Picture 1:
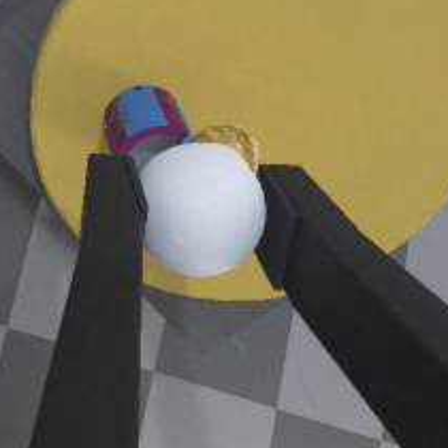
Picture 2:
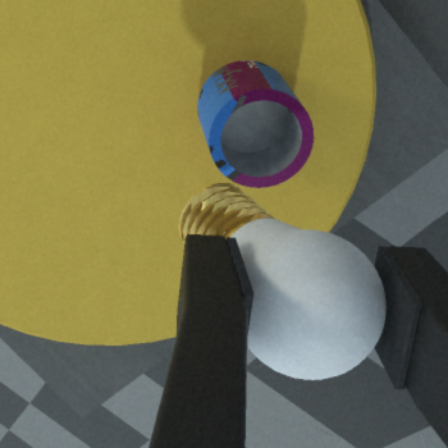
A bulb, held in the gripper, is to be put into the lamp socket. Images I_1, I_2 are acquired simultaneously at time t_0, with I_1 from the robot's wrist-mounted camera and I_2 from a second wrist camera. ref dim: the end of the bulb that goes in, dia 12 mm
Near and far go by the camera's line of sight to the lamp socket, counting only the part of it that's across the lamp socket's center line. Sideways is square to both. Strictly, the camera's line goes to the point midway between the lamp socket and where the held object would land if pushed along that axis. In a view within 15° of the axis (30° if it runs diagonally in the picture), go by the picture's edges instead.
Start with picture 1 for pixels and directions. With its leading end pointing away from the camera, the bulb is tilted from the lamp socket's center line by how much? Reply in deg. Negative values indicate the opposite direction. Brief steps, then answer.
Leading end at (225, 154)
30 mm back along its center line: (188, 224)
If it were straight, that would be at (280, 256)
The difference has a component of 50.8 px closer to the camera
At about 5.97 px/mm, that's 50.8 / 5.97 = 8.5 mm
Its tail end leans asin(8.5 / 30) = 16° that way, so its leading end points farther from the camera
So: 16

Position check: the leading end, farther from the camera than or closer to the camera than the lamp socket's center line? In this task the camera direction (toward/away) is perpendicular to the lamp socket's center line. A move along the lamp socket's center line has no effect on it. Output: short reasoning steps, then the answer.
Picture 1: leading end at (225, 154), lamp socket at (158, 165)
Picture 2: leading end at (211, 216), lamp socket at (261, 139)
Let g be the gap along the axis, d the offset away from picture 1's camera, and s the offset to the right in picture 1
s ≈ 11.5 mm
In picture 1 it looks 1.9 mm out along the axis: 0.51 g + 0.86 d - 0.06 s = 1.9
In picture 2 it looks 7.1 mm out along the axis: 0.35 g - 0.94 d - 0.04 s = 7.1
Solving: g = 11.5 mm, d = -3.8 mm
So: closer

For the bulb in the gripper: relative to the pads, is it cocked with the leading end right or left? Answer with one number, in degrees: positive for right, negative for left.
24
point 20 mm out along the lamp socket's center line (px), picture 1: (180, 223)
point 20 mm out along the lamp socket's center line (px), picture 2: (284, 184)
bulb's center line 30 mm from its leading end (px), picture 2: (334, 327)
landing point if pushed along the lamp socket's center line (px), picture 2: (203, 188)
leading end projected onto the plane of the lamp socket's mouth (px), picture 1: (209, 124)
